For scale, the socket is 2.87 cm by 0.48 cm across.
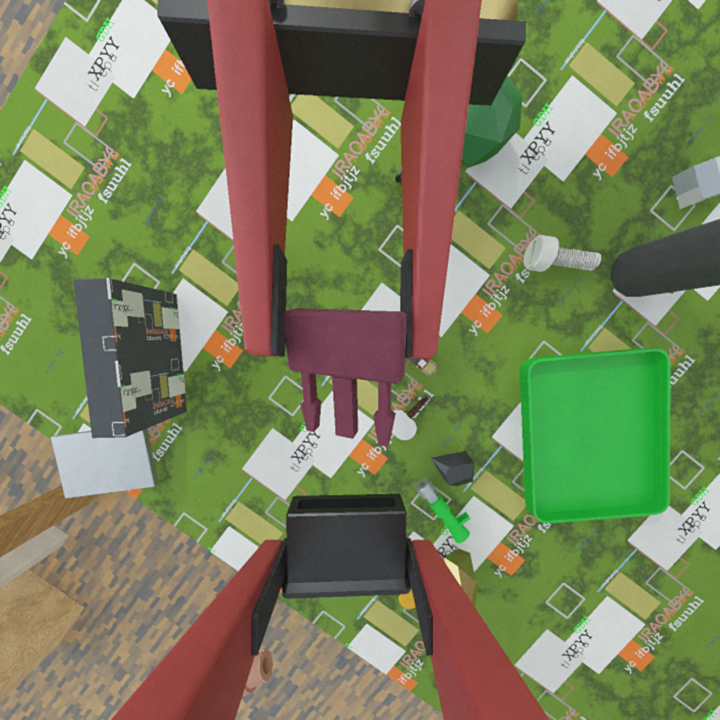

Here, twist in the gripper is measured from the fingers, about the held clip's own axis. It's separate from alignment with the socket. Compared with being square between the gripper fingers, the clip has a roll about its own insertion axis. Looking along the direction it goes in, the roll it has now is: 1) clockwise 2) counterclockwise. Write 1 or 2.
1

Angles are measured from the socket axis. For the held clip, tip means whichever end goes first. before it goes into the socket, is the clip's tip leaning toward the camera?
no

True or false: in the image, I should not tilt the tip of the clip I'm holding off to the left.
False

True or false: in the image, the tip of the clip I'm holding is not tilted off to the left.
True

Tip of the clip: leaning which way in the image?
Right

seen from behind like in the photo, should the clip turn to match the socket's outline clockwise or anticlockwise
anticlockwise
